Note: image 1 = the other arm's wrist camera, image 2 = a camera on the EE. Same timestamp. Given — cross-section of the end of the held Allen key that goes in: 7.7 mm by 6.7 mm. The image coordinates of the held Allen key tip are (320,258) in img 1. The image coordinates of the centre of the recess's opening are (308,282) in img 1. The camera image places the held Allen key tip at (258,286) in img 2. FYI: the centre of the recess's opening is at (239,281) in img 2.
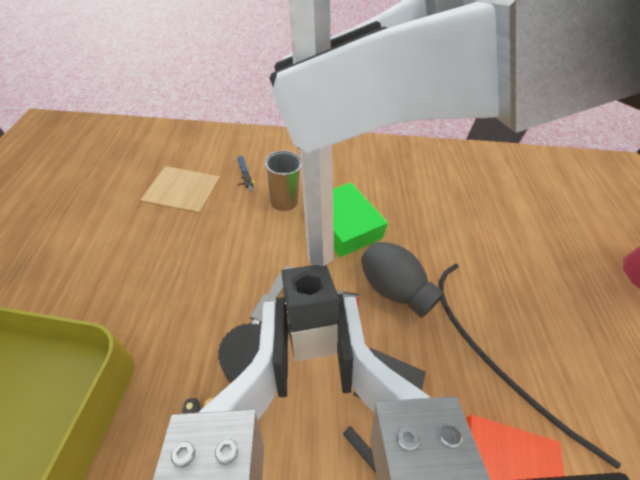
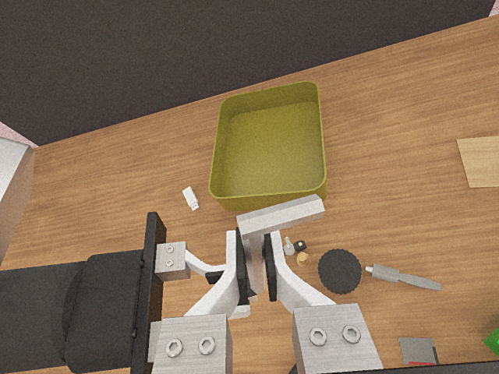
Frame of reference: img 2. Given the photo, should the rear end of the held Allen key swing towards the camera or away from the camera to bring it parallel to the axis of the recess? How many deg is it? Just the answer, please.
Towards, 1°
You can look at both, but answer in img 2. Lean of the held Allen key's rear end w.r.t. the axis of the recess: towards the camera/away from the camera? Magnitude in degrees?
Away, 1°
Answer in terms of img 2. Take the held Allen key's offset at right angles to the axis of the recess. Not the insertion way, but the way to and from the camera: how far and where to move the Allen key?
4.4 mm farther from the camera
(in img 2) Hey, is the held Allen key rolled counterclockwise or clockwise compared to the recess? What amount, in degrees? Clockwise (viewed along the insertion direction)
0°
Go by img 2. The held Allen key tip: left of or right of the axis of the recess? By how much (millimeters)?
Right, 8.9 mm
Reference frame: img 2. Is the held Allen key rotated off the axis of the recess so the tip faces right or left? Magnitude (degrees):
0°
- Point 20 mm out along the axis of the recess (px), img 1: (305,218)
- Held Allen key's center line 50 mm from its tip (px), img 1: (311,60)
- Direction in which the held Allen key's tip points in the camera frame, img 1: [0.05, 0.78, 0.63]
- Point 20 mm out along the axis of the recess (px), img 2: (235,268)
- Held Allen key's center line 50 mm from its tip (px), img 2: (253,243)
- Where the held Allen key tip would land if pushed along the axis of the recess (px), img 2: (258,286)
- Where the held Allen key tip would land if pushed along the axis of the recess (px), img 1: (320,259)
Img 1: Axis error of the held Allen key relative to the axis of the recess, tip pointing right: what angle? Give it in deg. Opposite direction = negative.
1
